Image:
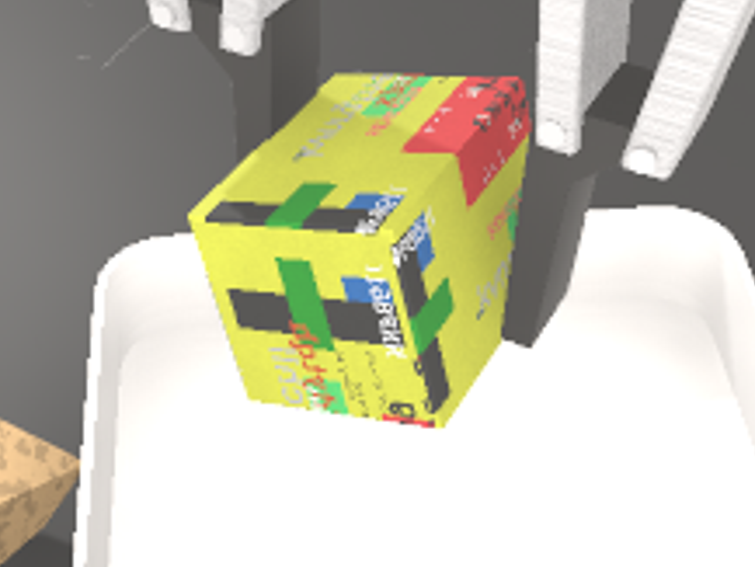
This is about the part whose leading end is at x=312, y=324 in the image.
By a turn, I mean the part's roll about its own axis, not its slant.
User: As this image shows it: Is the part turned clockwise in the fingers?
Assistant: No
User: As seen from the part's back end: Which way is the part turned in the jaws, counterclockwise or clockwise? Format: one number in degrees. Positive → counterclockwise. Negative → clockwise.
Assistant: -17
